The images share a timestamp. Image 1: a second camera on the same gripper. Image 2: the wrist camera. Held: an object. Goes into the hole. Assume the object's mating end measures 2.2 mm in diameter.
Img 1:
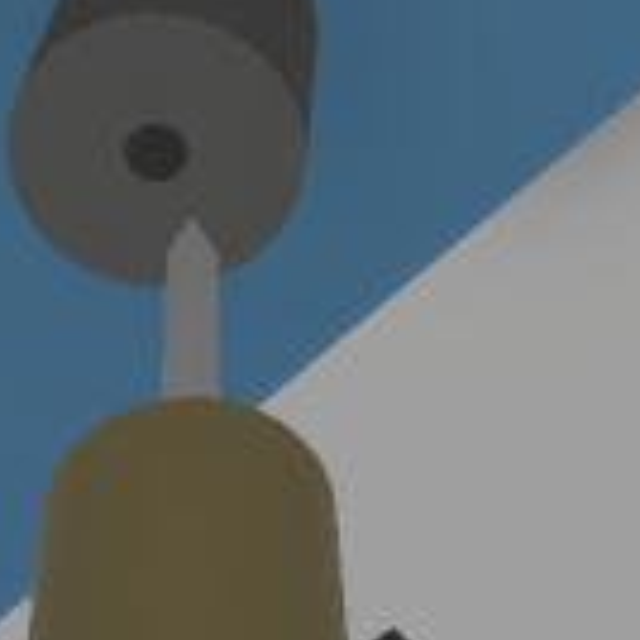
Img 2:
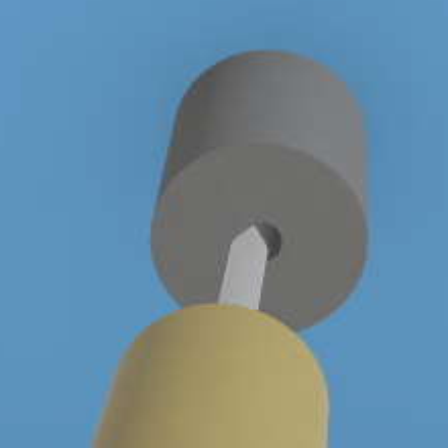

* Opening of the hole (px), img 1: [156, 153]
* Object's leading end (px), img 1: [192, 222]
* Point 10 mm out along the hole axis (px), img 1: [131, 253]
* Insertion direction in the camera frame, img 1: [0.00, -0.29, 0.96]
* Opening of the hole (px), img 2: [259, 241]
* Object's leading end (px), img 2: [253, 228]
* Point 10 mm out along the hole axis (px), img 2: [250, 328]
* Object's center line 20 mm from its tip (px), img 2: [222, 389]
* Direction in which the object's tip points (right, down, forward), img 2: [0.02, -0.20, 0.98]
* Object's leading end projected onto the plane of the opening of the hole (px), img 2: [255, 203]
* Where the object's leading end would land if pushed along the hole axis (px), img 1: [198, 191]
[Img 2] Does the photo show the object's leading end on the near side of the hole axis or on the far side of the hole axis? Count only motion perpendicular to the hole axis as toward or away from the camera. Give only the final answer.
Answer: Near side
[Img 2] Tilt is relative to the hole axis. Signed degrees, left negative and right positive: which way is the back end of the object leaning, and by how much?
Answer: -2°
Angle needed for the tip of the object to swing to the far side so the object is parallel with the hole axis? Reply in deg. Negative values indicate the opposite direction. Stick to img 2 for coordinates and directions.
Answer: -6
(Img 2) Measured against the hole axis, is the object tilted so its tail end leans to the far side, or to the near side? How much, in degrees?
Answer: Near side, 6°
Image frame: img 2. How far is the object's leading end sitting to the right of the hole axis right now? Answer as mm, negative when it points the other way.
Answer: 0
